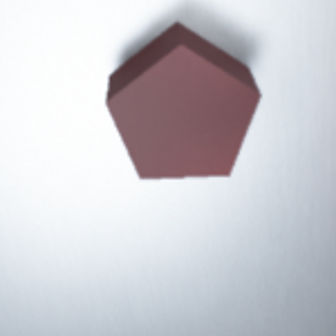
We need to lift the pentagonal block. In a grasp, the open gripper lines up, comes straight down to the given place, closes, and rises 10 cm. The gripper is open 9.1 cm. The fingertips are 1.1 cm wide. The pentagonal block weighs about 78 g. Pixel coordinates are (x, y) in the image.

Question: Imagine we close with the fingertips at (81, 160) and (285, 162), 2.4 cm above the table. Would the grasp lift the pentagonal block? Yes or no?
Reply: Yes
